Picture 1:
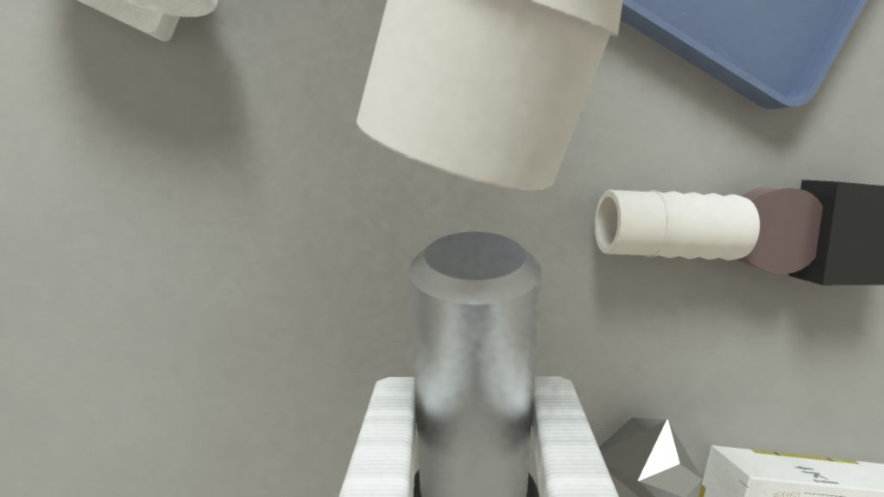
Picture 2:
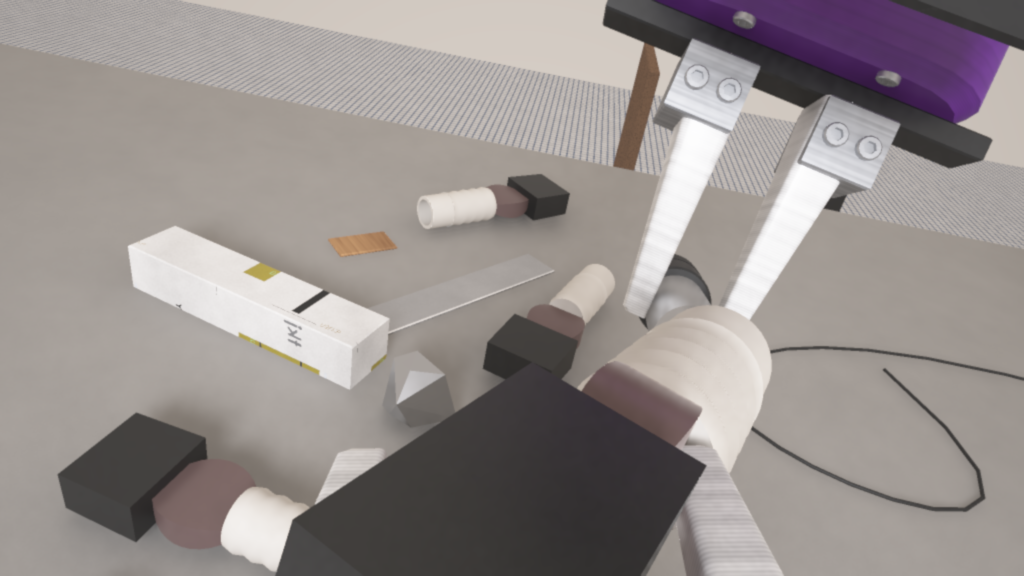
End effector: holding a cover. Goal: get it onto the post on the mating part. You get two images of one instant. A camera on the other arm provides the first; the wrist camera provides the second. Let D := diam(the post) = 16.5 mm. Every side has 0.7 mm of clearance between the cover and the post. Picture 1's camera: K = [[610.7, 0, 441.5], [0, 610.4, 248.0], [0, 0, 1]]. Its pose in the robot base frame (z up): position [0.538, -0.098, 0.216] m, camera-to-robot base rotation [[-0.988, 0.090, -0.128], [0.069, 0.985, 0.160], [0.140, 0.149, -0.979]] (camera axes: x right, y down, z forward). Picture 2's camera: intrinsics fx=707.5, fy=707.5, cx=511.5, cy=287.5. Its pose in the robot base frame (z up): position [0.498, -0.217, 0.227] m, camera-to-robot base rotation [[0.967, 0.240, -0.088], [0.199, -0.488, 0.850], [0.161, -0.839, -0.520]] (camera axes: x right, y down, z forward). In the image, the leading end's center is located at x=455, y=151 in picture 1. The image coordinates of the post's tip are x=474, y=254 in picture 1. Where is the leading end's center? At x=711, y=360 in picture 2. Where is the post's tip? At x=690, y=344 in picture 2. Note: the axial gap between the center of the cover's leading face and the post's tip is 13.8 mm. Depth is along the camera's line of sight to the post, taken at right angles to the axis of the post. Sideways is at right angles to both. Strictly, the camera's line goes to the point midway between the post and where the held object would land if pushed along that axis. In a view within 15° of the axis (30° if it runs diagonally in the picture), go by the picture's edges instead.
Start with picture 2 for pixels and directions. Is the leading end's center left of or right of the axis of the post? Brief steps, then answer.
Leading end at x=711, y=360, post at x=690, y=344
Gap along the axis ≈ 13.8 mm
Pushed straight on, it lands at x=702, y=342
Its miss has a component of 12.2 px right
Scale that way ≈ 4.71 px/mm
Offset = 12.2 / 4.71 = 2.6 mm
Answer: Right

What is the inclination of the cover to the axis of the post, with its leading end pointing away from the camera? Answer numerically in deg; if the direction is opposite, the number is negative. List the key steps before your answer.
Leading end at x=711, y=360
50 mm back along its center line: x=634, y=453
If it were straight, that would be at x=765, y=472
The difference has a component of 53.9 px toward the camera
At about 7.21 px/mm, that's 53.9 / 7.21 = 7.5 mm
Its back end leans asin(7.5 / 50) = 9° that way, so its leading end points away from the camera
Answer: 9

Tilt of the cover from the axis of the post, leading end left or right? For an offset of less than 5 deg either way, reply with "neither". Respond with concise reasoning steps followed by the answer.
Leading end at x=711, y=360
50 mm back along its center line: x=634, y=453
If it were straight, that would be at x=765, y=472
The difference has a component of 112.9 px left
At about 7.62 px/mm, that's 112.9 / 7.62 = 14.8 mm
Its back end leans asin(14.8 / 50) = 17° that way, so its leading end points right
Answer: Right
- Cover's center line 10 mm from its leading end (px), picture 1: x=484, y=60
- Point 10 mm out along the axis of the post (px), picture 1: x=475, y=177
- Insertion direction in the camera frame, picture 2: [0.14, -0.19, 0.97]
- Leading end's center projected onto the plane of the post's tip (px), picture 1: x=456, y=260

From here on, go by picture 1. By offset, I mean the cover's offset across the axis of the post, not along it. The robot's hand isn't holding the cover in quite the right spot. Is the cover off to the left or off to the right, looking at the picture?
It's off to the left.

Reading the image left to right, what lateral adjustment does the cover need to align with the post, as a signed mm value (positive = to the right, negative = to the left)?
+2.2 mm
